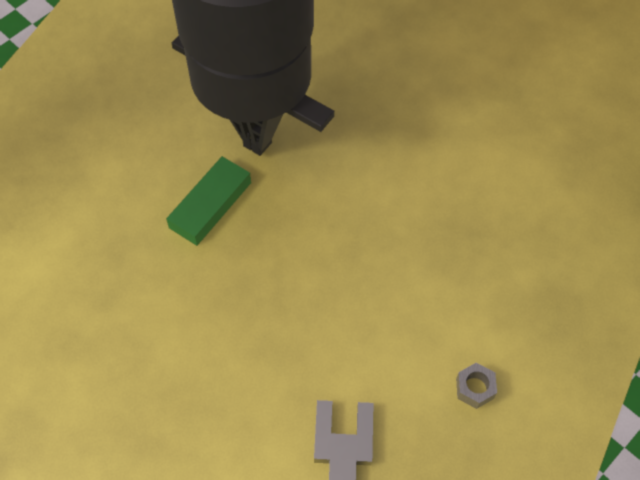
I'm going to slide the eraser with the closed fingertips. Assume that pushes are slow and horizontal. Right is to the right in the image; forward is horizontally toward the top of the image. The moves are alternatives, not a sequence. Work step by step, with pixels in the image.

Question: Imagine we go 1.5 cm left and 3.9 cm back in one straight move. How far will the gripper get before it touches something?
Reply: Path of the gripper's tip: [257, 144] to [230, 198]
Height above the table: 0.6 cm to 0.6 cm
After 1.6 cm, a finger hits the eraser at [247, 172].
Answer: About 1.6 cm

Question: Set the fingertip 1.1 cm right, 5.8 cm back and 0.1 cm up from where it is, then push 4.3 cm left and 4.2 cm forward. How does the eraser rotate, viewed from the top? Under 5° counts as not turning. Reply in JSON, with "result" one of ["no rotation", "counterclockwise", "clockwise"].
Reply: Center of mass: [209, 200]
Path: [273, 227] to [203, 166]
Looking along the push, its line passes 1.3 cm right of the center of mass.
Pushing on the right turns it counterclockwise.
Answer: {"result": "counterclockwise"}
